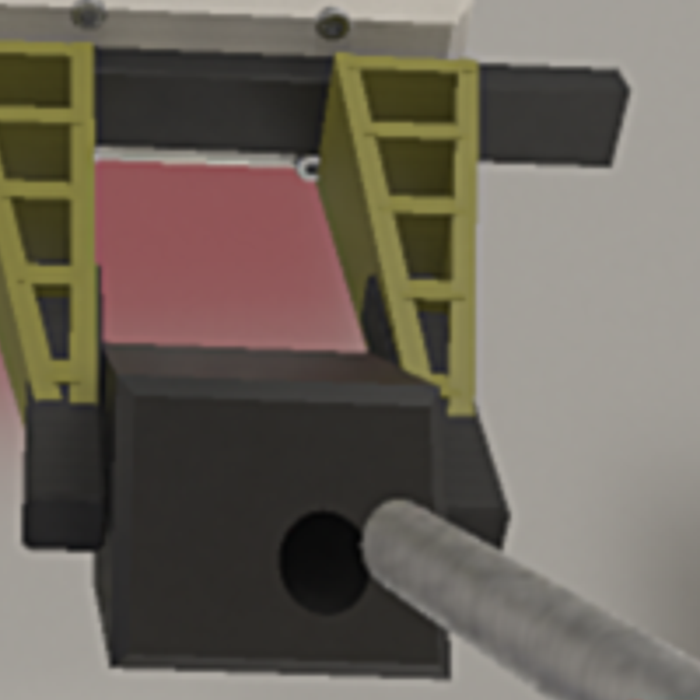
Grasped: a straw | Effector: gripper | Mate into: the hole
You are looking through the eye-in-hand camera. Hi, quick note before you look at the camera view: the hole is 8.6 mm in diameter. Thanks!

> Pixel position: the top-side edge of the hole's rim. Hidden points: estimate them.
(322, 509)
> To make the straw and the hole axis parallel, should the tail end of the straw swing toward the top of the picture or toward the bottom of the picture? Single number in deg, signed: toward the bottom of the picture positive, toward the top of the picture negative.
-2
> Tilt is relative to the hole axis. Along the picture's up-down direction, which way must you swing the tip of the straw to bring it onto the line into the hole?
Downward
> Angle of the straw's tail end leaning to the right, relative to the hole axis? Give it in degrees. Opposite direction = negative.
10
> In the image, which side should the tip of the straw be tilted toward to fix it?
Right
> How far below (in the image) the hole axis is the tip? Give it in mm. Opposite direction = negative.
-7
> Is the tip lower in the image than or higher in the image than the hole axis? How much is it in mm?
7 mm higher
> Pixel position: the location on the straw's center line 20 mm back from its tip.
(541, 632)
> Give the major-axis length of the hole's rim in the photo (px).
106
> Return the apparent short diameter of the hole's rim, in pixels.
92
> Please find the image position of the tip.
(400, 544)
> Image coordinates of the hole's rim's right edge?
(371, 561)
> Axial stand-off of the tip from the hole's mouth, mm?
28 mm
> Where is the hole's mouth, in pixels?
(324, 562)
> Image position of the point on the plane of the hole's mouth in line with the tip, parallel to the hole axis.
(323, 473)
